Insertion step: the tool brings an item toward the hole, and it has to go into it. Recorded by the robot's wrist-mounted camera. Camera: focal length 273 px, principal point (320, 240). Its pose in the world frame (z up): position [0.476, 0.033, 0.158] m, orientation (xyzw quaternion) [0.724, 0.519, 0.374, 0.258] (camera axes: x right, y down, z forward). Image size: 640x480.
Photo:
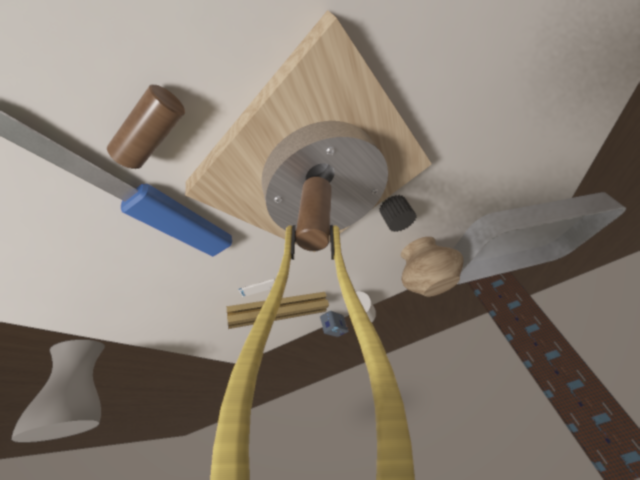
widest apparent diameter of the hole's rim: 30 px
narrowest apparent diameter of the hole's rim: 23 px

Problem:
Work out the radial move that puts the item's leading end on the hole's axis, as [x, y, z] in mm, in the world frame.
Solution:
[-3.4, 4.1, 0.0]

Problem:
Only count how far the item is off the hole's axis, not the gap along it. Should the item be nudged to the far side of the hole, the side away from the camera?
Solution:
No

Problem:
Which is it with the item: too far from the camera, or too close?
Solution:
Too far from the camera, 2.9 mm.

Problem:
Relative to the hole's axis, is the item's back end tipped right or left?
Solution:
left

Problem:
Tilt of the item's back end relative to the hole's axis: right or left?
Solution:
left

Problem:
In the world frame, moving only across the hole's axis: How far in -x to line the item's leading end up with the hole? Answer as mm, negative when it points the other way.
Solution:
3.4
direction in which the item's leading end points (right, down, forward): [0.05, -0.76, 0.65]
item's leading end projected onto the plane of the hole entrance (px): (314, 182)

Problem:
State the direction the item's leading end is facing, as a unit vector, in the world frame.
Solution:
[0.12, 0.31, -0.94]
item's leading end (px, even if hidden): (317, 188)

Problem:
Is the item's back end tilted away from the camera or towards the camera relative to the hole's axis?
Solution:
towards

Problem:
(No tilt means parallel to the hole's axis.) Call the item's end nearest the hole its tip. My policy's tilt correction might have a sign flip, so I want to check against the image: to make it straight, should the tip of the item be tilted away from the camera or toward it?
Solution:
The tip should be tilted toward the camera.
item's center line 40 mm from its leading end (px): (312, 237)
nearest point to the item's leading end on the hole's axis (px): (322, 181)
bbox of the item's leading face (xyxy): [304, 177, 330, 198]

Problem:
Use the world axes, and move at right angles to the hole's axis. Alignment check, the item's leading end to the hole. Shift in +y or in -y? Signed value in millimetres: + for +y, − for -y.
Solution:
4.1
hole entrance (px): (320, 176)
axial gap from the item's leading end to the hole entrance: 5.4 mm
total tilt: 19 degrees
